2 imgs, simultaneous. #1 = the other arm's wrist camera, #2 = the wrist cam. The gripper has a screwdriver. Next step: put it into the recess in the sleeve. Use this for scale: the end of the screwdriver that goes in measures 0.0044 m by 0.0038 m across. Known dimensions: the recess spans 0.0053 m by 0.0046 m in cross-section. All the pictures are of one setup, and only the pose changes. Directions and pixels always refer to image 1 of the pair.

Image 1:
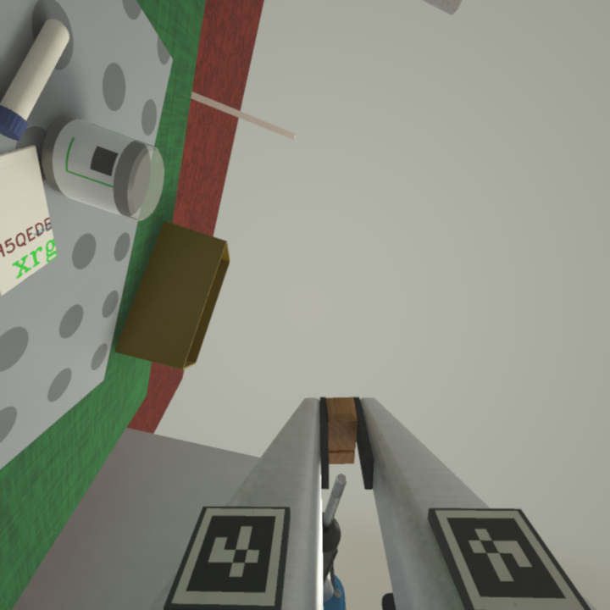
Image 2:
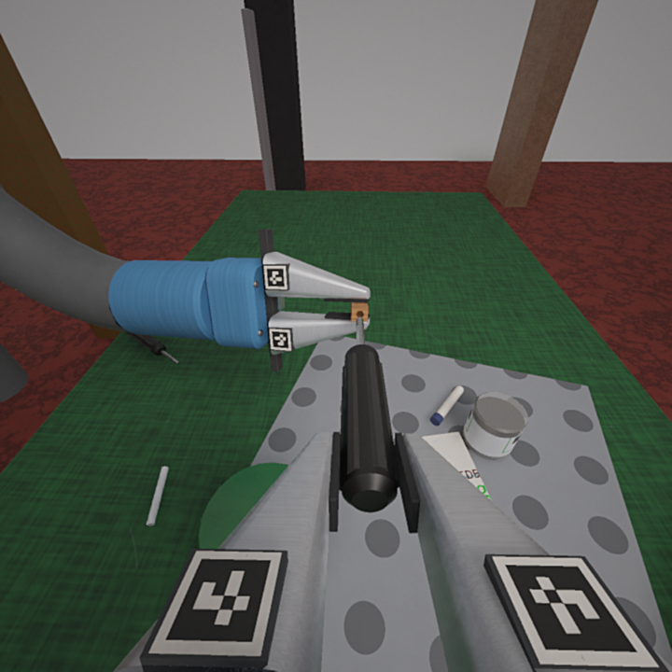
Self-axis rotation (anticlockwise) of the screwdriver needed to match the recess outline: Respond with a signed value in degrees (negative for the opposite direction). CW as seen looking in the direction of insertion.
-1
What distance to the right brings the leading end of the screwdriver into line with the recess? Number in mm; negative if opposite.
-1.4
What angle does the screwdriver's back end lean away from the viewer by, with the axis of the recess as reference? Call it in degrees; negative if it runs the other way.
-2
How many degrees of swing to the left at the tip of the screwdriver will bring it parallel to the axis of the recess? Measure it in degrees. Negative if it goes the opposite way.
10
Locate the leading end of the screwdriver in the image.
(341, 478)

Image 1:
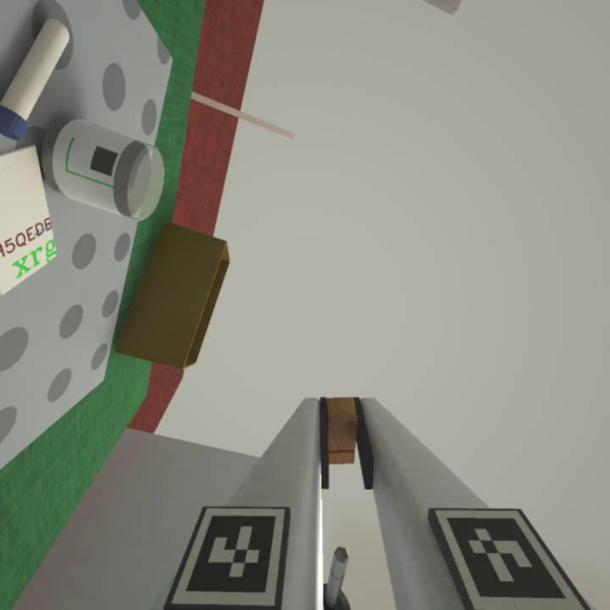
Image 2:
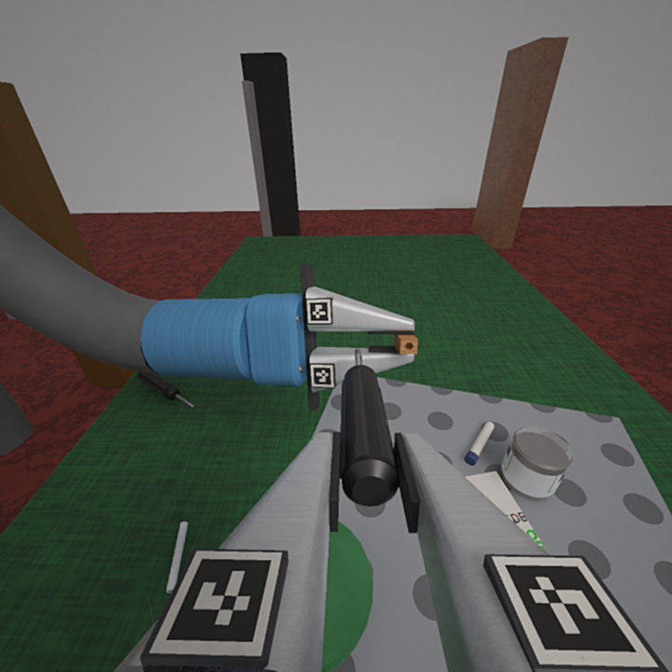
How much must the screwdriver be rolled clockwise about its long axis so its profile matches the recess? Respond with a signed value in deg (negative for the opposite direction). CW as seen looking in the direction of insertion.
-19
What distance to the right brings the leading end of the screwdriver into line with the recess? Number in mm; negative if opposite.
-2.4
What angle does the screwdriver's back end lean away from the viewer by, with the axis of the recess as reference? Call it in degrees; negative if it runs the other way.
-2
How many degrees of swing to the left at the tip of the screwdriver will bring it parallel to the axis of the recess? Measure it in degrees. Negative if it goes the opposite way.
5
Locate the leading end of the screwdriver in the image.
(341, 554)

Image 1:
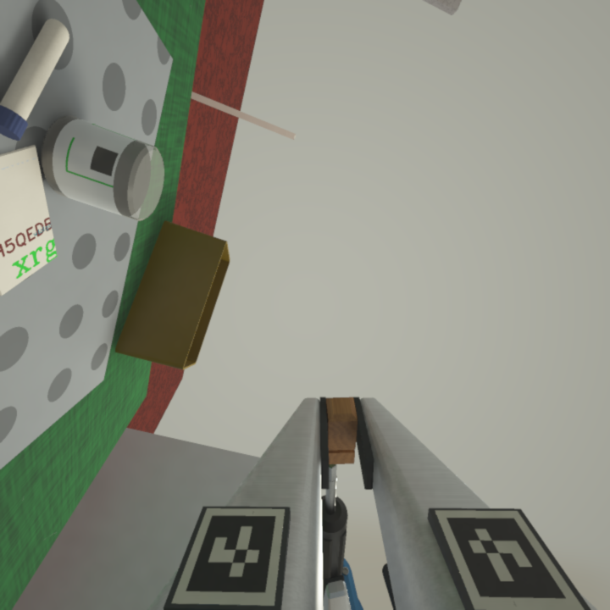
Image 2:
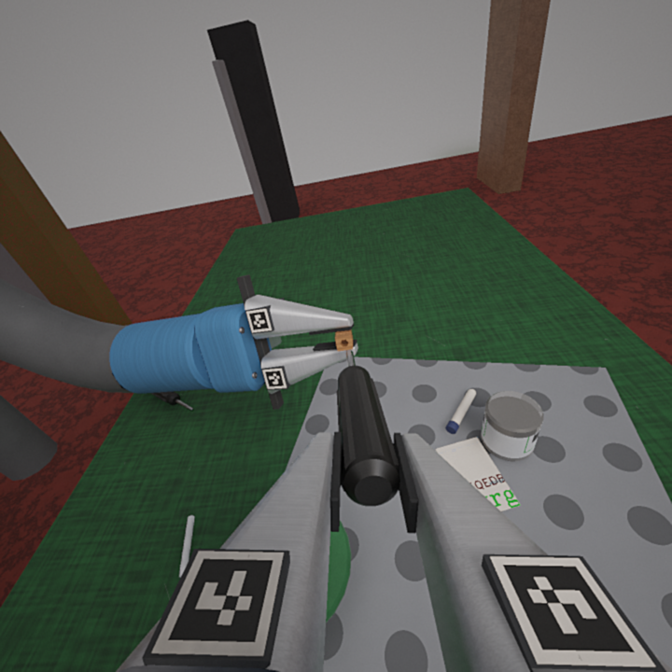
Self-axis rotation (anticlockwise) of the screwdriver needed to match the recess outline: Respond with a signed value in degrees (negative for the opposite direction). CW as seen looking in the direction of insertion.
-4
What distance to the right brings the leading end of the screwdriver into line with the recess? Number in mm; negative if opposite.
2.8
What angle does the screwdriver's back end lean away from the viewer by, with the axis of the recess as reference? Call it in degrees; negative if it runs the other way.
3
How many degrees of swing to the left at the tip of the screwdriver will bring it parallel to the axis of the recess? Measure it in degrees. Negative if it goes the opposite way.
0
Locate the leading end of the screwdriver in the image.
(331, 462)

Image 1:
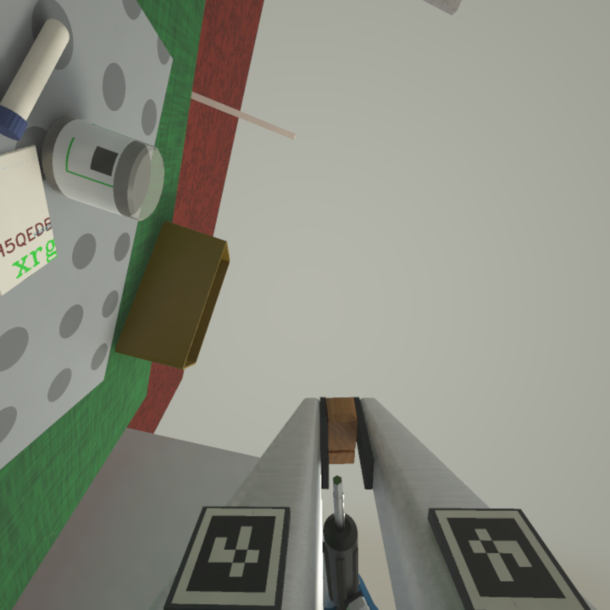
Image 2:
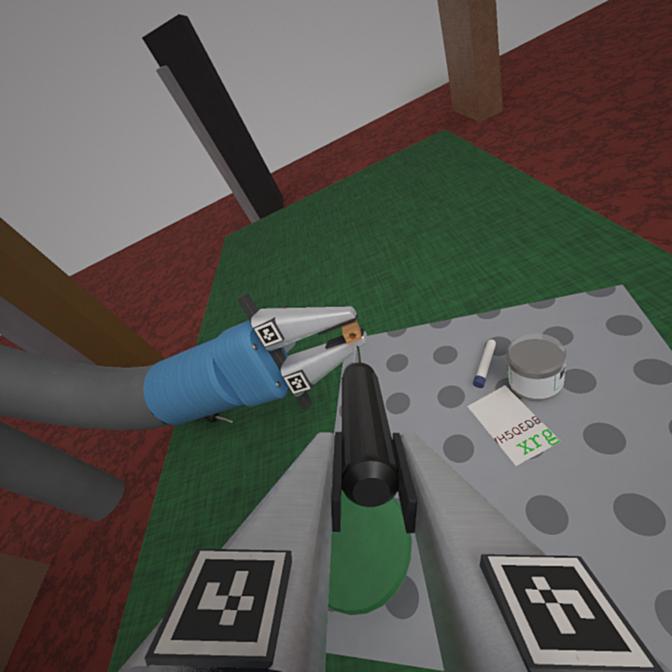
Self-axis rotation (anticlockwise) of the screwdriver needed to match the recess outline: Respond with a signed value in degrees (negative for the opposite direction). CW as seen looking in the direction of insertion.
0
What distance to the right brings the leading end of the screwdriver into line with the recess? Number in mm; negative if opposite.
0.4
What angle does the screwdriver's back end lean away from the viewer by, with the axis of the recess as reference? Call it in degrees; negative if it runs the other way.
1
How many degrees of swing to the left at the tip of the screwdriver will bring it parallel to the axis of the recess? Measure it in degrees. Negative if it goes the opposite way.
-3
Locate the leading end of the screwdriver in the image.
(337, 479)
